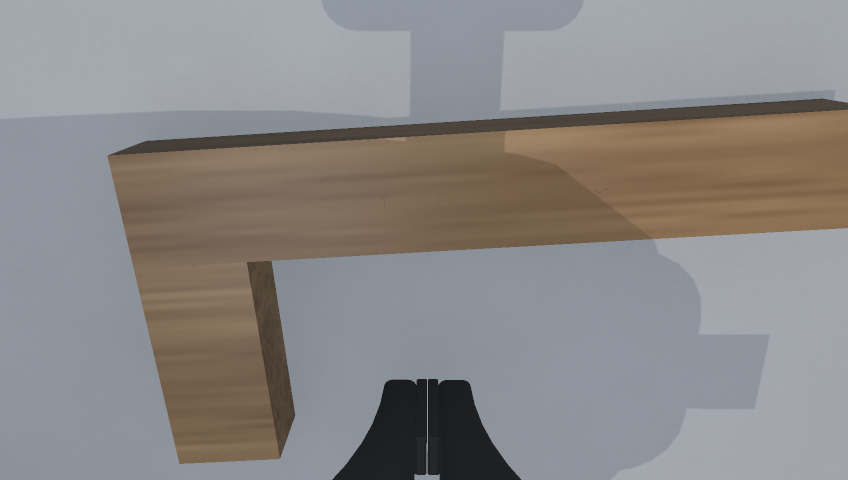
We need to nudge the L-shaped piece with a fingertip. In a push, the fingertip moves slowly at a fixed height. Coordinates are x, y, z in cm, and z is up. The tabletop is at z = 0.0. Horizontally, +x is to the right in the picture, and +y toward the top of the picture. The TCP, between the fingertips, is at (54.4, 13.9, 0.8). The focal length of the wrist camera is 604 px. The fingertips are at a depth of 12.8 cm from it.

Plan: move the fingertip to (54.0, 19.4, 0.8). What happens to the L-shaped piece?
It slides along with almost no turn.

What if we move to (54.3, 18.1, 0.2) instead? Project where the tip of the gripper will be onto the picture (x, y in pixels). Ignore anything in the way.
(424, 197)

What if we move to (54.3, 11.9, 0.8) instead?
(424, 472)

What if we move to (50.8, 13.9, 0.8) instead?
(259, 395)
